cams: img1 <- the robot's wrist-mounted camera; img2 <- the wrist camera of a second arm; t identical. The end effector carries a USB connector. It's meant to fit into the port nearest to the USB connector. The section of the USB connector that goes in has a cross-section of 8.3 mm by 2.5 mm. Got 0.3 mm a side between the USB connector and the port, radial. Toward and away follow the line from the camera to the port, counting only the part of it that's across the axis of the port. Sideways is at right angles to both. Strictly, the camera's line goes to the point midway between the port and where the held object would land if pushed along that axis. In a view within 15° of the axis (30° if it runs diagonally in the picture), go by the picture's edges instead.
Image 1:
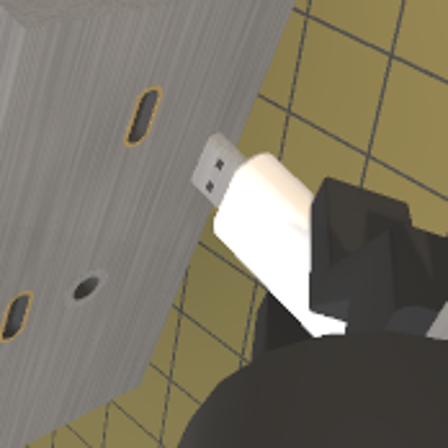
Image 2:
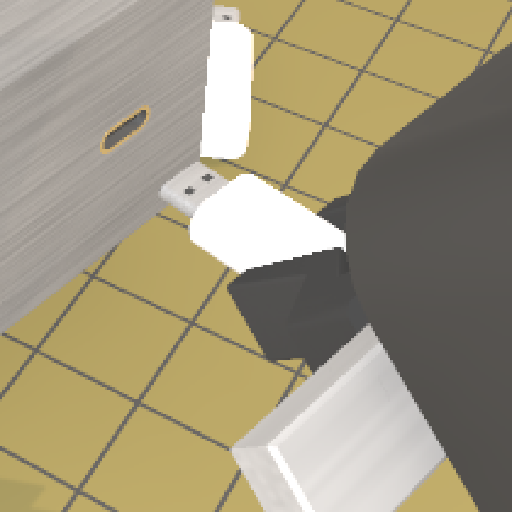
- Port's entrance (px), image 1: (143, 116)
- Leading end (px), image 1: (205, 157)
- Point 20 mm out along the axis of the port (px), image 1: (244, 217)
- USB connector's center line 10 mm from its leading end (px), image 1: (256, 208)
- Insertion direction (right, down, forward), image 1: [-0.68, -0.60, 0.41]
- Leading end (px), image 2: (178, 178)
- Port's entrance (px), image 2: (125, 129)
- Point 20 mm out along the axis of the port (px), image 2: (241, 206)
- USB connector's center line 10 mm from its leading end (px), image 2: (237, 217)
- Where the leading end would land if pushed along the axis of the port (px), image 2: (125, 143)
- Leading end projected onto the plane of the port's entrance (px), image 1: (158, 111)
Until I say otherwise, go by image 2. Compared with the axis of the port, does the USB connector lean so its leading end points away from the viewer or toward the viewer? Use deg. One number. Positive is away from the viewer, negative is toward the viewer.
1
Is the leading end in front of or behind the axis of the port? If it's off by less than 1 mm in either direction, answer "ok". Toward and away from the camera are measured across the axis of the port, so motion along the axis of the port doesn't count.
Behind
